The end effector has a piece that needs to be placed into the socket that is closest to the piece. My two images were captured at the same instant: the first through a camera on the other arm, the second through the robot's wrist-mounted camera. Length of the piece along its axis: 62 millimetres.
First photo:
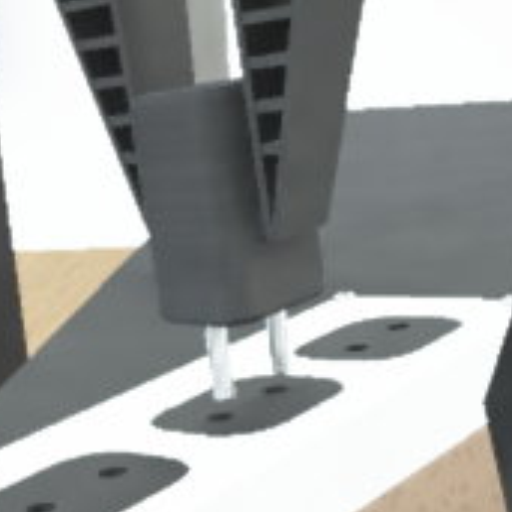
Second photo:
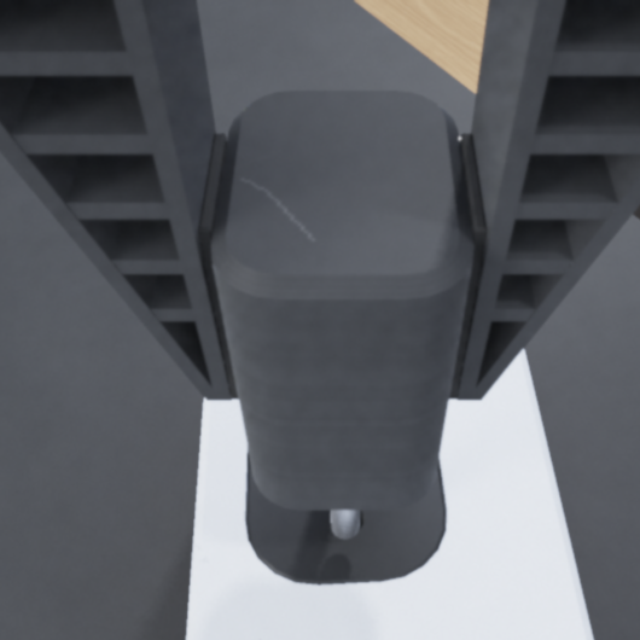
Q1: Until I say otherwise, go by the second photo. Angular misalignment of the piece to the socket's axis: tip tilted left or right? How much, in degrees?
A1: 0 deg
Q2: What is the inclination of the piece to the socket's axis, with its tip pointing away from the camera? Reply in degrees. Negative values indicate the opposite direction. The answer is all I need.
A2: 0
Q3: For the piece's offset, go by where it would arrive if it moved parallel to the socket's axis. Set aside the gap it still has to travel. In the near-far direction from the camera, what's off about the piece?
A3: It's too near the camera.
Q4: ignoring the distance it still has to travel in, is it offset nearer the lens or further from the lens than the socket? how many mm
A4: nearer the lens, 3.1 mm
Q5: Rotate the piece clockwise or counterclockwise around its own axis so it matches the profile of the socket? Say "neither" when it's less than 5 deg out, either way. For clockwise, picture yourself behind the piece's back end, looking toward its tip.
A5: neither
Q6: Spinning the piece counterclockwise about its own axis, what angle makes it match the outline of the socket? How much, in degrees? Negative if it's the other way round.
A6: 3
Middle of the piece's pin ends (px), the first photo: (254, 385)
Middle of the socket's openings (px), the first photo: (248, 403)
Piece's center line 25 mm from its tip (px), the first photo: (239, 269)
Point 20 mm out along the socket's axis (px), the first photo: (236, 311)
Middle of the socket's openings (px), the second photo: (343, 467)
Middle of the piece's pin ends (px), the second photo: (345, 474)
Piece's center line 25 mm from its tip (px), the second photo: (344, 383)
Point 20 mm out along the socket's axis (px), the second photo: (343, 399)
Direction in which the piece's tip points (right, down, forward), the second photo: [0.00, 0.61, 0.79]
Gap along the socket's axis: 3.0 mm
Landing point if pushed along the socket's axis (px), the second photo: (345, 483)
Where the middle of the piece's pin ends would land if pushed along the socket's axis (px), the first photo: (256, 398)
